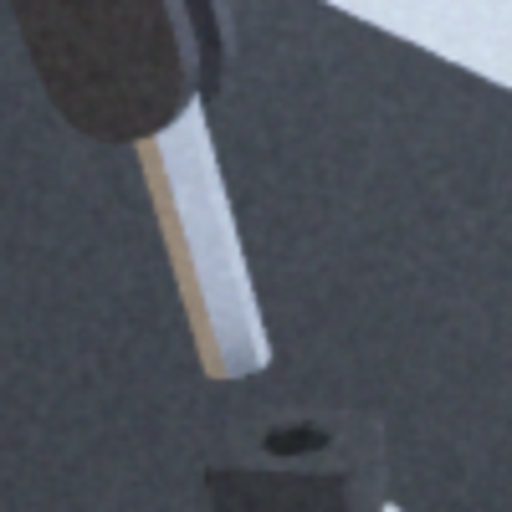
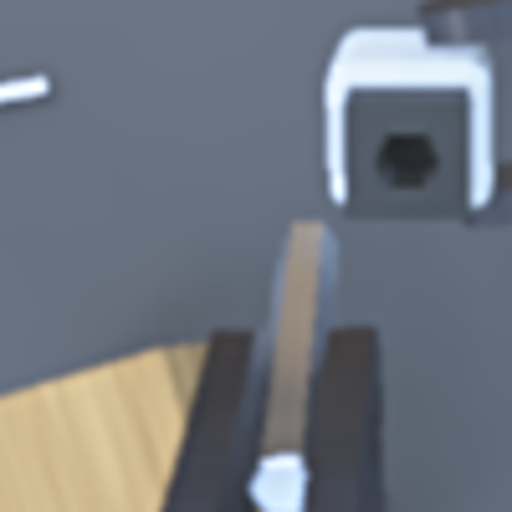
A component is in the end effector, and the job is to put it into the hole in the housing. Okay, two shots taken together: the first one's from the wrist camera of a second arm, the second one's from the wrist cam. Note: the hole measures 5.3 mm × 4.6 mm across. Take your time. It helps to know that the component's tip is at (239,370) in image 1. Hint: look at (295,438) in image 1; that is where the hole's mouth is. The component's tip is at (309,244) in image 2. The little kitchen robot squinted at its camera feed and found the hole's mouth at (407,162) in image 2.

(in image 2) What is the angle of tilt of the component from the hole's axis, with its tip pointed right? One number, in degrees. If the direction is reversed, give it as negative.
-4
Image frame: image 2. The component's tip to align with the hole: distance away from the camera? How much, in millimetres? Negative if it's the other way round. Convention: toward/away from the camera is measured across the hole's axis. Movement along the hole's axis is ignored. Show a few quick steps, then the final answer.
Image 2: tip at (309,244), hole at (407,162)
Image 1: tip at (239,370), hole at (295,438)
Let g be the gap along the axis, d the offset away from image 2's camera, and s the offset to the right in image 2
s ≈ -6.3 mm
In image 2 it looks 7.4 mm out along the axis: 0.26 g + 0.96 d + 0.09 s = 7.4
In image 1 it looks 5.0 mm out along the axis: 0.92 g + 0.21 d - 0.34 s = 5.0
Solving: g = 1.3 mm, d = 7.9 mm
So: -7.9
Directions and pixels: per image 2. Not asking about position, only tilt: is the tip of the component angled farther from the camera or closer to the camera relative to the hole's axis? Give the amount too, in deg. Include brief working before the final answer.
If it were straight, the component would be seen about 19° from end-on
It's seen about 27° from end-on
Its tail end leans 27 - 19 = 8° farther from the camera, so its tip points closer to the camera
So: closer, 8°
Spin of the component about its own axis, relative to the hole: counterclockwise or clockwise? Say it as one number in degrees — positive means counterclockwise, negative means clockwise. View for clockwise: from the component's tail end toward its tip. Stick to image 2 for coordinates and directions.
1
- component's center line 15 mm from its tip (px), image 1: (177,158)
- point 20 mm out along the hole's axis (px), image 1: (264,129)
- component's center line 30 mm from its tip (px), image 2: (286,459)
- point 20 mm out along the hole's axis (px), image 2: (398,240)
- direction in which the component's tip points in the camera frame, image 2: [-0.05, -0.53, 0.85]
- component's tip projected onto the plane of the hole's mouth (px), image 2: (311,238)
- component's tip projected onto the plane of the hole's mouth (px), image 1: (241,389)
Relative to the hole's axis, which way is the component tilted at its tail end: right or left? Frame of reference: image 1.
left
